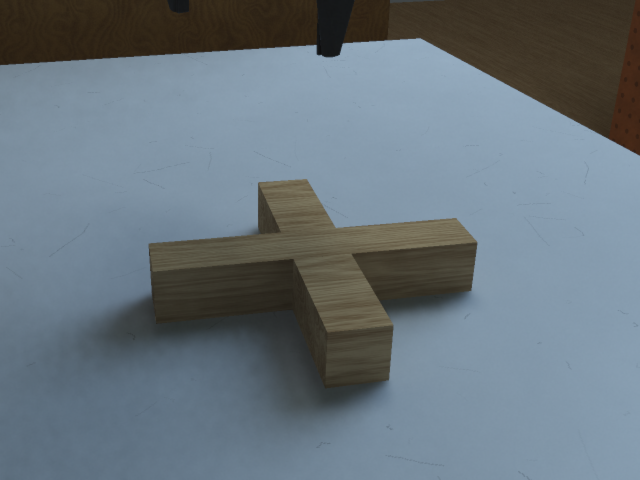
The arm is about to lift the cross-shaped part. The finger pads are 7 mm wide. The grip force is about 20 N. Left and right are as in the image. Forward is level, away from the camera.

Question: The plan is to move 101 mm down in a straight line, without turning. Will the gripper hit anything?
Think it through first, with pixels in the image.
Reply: Path of the gripper's tip: (247, 31) to (248, 219)
Height above the table: 97 mm to -3 mm
After 72 mm, a finger hits the cross-shaped part at (319, 200).
Answer: Yes.
